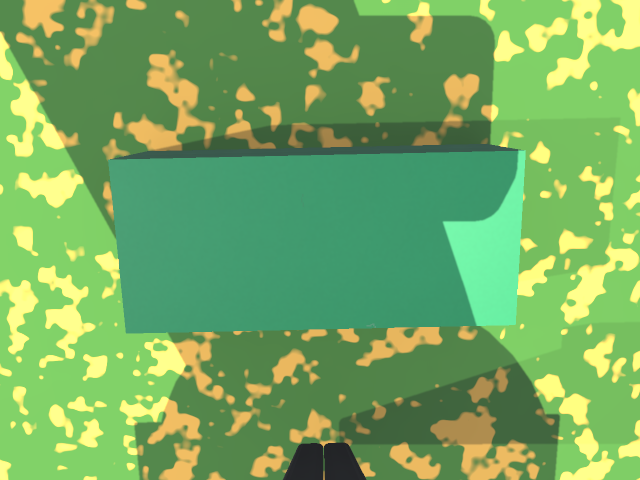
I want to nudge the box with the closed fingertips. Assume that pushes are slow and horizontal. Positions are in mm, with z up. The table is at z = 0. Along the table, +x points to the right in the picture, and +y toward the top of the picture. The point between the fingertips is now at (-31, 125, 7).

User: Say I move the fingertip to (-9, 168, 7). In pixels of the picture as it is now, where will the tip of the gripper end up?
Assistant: (433, 257)

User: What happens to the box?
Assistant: It slides, and turns counterclockwise by about 25° (seen from above).
